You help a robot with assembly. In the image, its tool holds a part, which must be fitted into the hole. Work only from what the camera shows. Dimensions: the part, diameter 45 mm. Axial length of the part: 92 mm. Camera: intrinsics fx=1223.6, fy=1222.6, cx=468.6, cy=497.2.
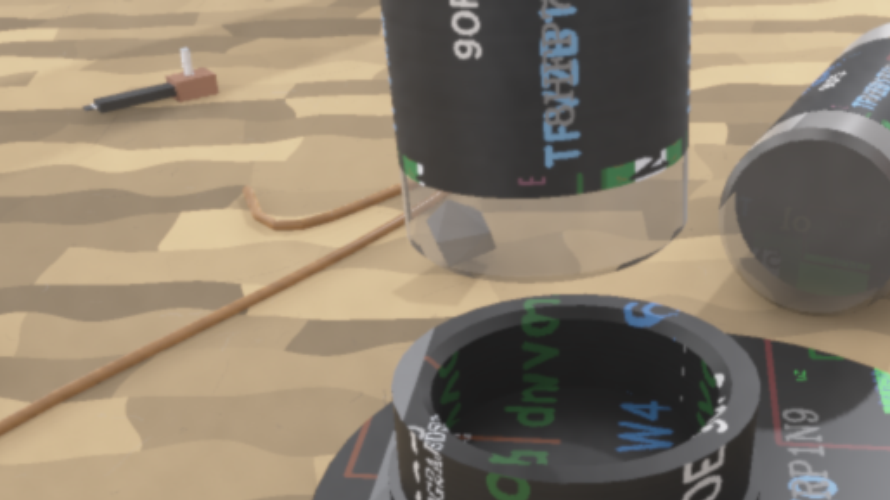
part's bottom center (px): x=546, y=231
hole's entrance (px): x=573, y=377
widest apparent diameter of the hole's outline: 289 px
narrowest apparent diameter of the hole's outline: 148 px
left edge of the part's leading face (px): x=421, y=237
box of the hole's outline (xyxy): [430, 309, 719, 458]
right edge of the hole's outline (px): x=719, y=376
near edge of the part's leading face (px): x=544, y=283
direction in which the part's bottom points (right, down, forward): [0.08, 0.83, 0.55]
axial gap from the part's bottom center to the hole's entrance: 28 mm
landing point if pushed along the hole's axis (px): x=546, y=378
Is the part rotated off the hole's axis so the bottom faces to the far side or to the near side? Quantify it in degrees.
near side, 2 degrees
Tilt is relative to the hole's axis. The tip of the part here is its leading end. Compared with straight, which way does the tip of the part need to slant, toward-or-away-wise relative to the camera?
Away from the camera
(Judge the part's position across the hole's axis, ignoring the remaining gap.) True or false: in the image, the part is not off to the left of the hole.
False
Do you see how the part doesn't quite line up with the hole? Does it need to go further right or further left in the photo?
It needs to go further right.
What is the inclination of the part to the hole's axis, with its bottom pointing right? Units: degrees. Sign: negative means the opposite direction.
2
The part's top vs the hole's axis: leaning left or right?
left
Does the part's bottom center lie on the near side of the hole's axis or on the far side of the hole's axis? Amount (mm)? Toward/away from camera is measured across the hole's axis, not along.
0 mm
